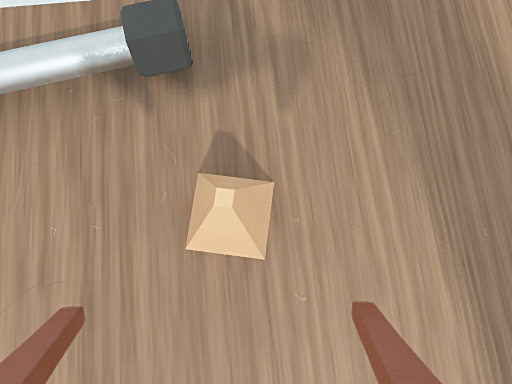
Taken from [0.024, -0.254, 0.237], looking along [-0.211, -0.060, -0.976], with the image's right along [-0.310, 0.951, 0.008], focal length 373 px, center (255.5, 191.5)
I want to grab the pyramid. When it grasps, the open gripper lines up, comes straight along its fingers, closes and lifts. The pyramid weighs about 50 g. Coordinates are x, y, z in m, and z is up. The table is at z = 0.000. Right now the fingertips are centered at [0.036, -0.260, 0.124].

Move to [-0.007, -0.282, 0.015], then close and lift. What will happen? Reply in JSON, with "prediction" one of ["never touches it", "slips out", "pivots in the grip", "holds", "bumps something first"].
{"prediction": "holds"}

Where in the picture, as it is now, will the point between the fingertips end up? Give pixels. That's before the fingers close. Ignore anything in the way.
[225, 212]

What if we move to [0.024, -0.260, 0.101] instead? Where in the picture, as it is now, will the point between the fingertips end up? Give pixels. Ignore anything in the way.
[236, 269]

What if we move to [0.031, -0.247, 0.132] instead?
[271, 309]

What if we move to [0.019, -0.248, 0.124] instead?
[278, 265]

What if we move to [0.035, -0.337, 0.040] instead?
[95, 246]
